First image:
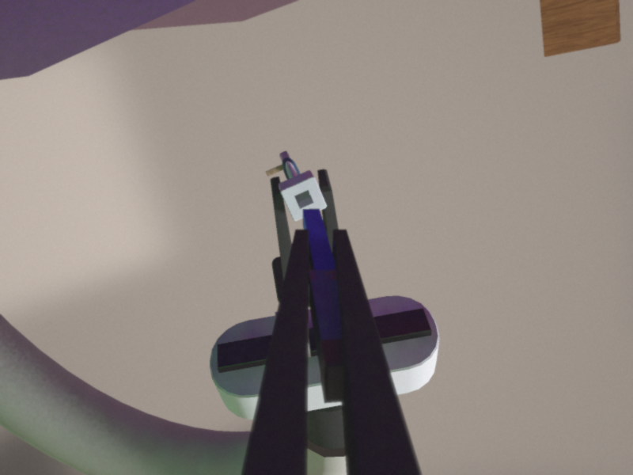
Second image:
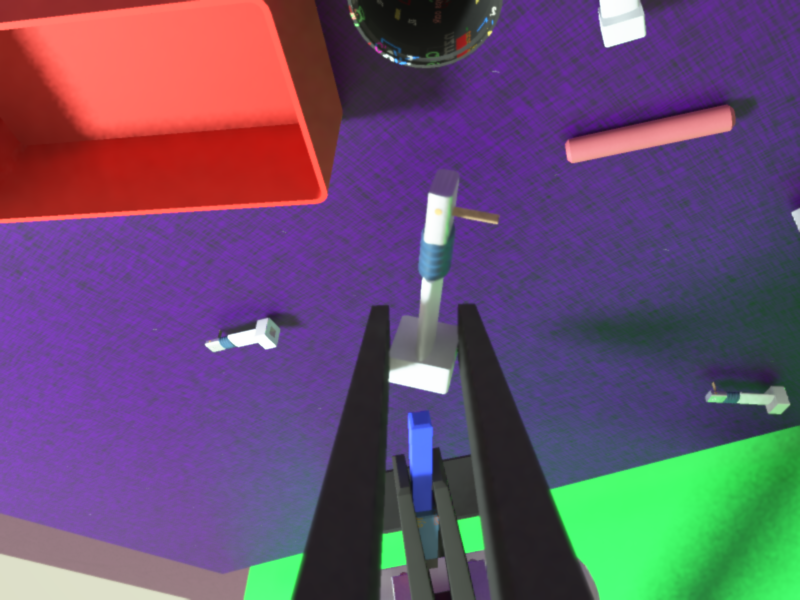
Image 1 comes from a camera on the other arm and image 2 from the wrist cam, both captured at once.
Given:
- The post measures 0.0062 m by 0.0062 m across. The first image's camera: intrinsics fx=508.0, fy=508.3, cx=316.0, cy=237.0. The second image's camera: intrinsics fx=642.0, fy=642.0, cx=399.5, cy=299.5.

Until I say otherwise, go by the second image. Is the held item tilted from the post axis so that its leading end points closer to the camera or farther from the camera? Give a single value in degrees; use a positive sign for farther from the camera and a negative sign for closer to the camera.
-1
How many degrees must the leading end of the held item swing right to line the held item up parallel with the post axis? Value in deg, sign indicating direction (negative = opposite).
5
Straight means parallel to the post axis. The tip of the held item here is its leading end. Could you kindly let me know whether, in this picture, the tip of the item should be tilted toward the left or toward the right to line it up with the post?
The tip should be tilted toward the right.
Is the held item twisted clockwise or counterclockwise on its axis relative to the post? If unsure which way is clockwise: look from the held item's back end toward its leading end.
Clockwise
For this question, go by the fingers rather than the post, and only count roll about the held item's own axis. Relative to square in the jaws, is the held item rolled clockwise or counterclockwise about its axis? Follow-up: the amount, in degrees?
Clockwise, 14 degrees
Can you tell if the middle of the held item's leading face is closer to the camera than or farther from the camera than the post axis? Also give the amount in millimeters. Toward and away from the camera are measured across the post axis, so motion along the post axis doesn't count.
Closer, 4.7 mm
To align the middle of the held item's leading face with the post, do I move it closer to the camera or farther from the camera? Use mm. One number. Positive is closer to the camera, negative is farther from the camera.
-4.7
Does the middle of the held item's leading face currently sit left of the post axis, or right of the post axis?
Right
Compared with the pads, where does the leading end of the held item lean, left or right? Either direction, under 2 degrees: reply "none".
Left
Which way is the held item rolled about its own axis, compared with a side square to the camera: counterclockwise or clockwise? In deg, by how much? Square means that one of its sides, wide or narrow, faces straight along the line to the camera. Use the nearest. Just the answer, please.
Clockwise, 7 degrees
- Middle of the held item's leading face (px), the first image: (304, 199)
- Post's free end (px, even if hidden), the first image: (310, 215)
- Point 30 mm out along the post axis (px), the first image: (304, 188)
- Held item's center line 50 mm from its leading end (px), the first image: (287, 163)
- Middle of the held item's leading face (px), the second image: (422, 365)
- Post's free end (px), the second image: (420, 418)
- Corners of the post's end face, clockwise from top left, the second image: (411, 412), (426, 410), (429, 423), (413, 425)
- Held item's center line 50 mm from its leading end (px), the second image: (442, 203)
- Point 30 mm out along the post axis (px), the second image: (419, 349)
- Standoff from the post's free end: 29.0 mm
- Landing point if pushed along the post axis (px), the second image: (423, 431)
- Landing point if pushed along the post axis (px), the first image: (310, 227)
